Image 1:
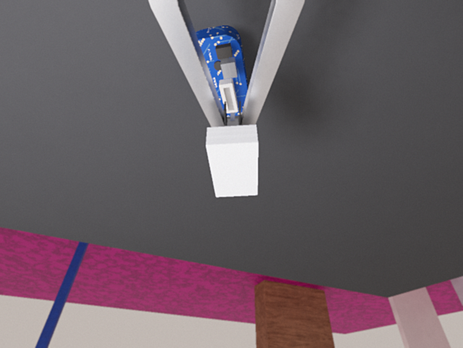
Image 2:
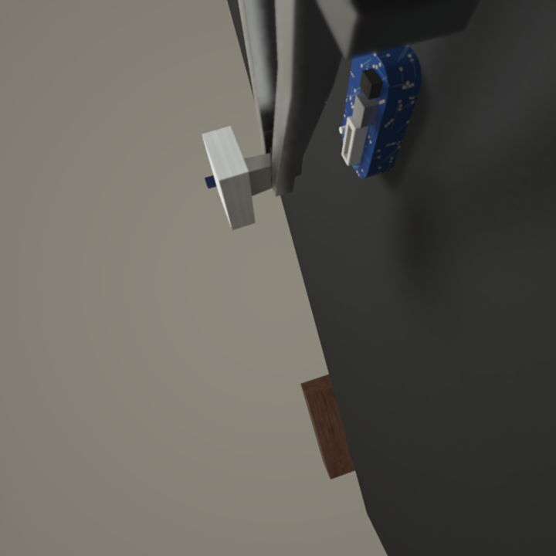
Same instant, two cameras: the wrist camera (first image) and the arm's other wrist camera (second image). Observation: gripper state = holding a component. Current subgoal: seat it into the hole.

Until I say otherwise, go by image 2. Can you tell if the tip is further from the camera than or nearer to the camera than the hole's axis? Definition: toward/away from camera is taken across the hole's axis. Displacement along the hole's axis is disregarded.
Nearer

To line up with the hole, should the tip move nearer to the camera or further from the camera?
Further

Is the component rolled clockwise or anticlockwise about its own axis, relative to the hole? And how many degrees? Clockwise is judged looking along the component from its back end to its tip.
7° clockwise

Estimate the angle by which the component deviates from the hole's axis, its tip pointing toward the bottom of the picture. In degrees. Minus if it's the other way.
-2

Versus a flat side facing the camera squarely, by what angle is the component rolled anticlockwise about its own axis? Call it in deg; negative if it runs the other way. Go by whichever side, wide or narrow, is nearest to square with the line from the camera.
36
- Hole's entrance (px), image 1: (228, 99)
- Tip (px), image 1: (233, 122)
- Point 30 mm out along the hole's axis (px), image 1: (227, 126)
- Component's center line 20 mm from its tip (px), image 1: (233, 143)
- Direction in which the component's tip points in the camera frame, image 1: [-0.02, -0.77, 0.64]
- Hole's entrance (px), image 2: (347, 143)
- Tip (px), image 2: (301, 161)
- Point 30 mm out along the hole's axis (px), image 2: (291, 158)
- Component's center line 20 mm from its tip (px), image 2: (263, 173)
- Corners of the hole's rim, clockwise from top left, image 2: (348, 123), (352, 130), (346, 160), (343, 154)
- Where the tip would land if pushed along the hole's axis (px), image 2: (350, 148)
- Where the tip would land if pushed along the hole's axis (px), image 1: (234, 99)
